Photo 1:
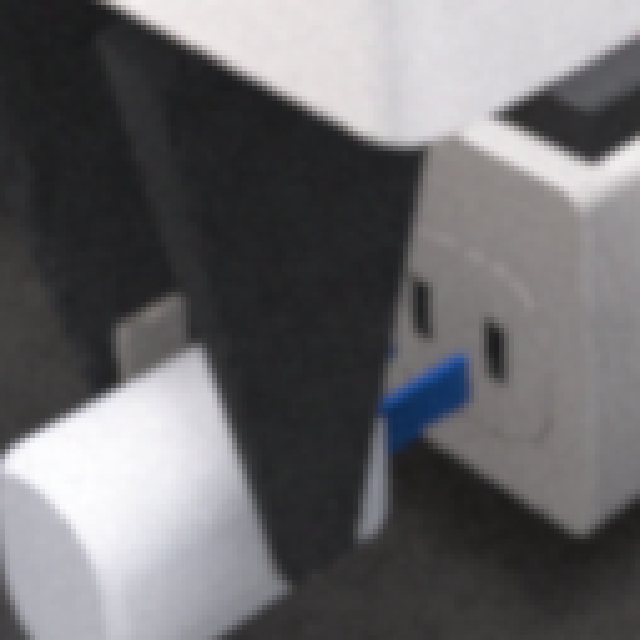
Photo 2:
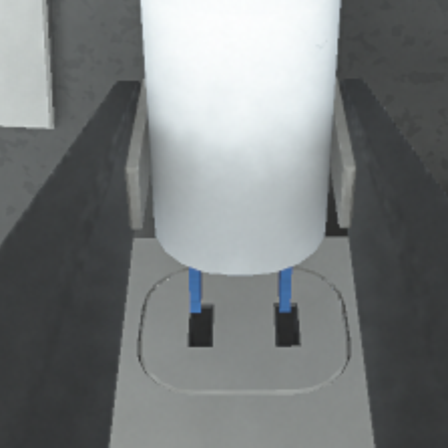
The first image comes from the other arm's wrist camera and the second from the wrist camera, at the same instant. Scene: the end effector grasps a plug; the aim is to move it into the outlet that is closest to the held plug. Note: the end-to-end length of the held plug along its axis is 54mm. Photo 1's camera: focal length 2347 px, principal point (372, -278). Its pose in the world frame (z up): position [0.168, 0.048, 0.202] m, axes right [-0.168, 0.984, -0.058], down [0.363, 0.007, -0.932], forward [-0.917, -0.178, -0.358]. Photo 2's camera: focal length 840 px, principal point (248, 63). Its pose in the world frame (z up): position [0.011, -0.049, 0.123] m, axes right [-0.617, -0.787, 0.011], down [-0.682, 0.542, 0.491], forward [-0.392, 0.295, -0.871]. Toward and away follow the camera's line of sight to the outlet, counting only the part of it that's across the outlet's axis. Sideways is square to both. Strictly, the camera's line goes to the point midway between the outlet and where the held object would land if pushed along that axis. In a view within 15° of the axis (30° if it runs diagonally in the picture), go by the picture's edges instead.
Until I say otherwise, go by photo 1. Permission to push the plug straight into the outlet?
Not yet. Shift the plug 1 mm toward the top of the picture. Then push it straight in.

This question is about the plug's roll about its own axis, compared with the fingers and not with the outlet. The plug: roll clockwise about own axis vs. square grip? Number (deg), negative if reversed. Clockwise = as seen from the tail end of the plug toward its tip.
0
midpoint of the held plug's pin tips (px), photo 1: (430, 352)
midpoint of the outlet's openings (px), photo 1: (457, 329)
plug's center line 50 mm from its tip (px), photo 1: (82, 564)
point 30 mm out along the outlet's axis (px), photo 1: (263, 447)
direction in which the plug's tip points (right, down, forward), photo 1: [0.74, -0.28, 0.61]
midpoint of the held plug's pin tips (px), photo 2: (240, 297)
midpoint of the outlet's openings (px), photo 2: (244, 324)
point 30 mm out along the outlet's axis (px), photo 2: (243, 158)
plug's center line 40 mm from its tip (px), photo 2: (240, 55)
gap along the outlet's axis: 5 mm
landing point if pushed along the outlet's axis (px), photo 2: (240, 323)
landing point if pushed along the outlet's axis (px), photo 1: (461, 333)
